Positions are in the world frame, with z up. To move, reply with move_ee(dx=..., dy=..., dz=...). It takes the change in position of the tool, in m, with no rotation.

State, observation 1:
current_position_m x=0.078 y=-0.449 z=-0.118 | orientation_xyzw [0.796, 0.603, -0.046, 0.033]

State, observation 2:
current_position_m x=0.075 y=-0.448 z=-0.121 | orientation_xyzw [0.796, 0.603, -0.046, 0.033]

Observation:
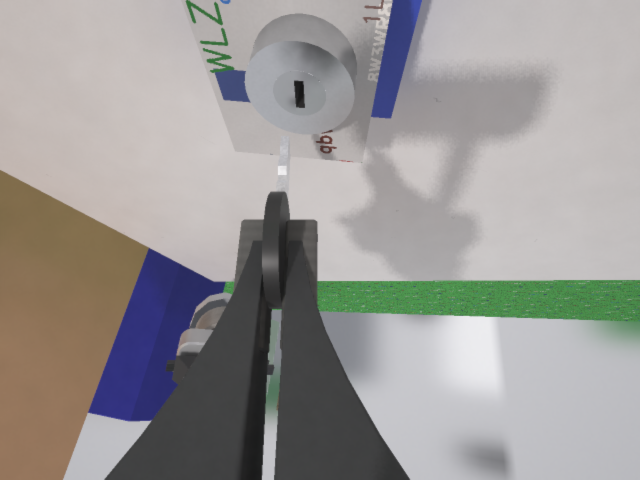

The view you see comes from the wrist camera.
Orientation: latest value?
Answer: [0.796, 0.603, -0.046, 0.033]
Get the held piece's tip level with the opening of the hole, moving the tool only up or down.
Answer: move_ee(dx=0.000, dy=0.000, dz=-0.008)
